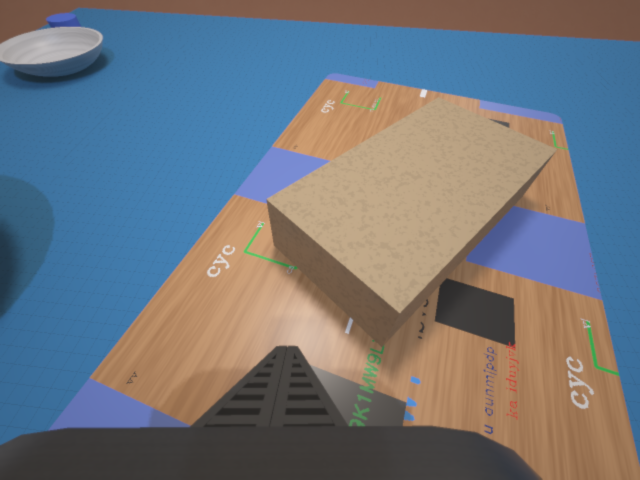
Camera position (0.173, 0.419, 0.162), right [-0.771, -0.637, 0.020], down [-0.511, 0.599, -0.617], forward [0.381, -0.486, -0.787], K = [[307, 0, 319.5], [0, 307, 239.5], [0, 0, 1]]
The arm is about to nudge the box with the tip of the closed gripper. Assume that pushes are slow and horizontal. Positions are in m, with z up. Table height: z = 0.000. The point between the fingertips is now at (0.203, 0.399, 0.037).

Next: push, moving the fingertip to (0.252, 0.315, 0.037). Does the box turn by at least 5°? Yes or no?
Yes

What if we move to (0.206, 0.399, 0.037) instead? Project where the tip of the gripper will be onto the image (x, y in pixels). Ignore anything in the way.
(282, 362)
